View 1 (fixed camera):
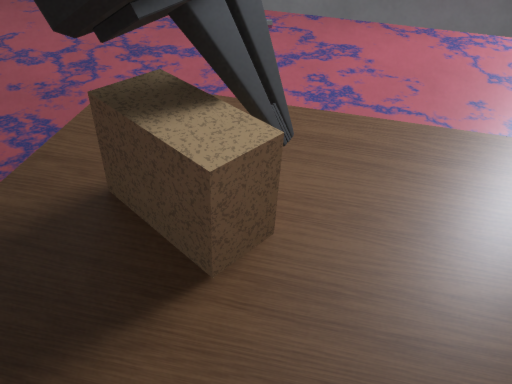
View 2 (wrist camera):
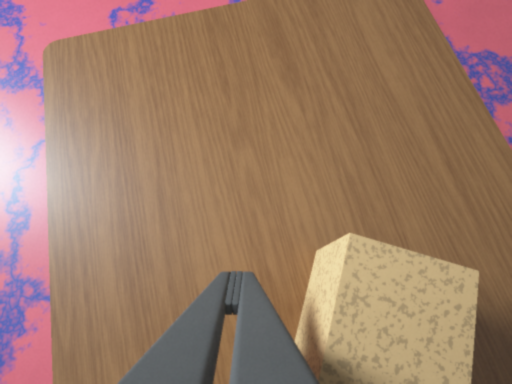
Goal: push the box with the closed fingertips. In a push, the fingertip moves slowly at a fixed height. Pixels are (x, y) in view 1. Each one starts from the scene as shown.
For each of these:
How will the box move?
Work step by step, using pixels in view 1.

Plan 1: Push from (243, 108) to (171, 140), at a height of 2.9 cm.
Center of mass: (184, 165)
Looking along the push, its line passes 2.2 cm right of the center of mass.
Pushing on the right turns it counterclockwise.
Answer: It slides, and turns counterclockwise by about 30° (seen from above).

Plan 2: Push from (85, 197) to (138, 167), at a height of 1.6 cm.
Center of mass: (184, 165)
Looking along the push, its line passes 3.0 cm left of the center of mass.
Pushing on the left turns it clockwise.
Answer: It slides, and turns clockwise by about 20° (seen from above).
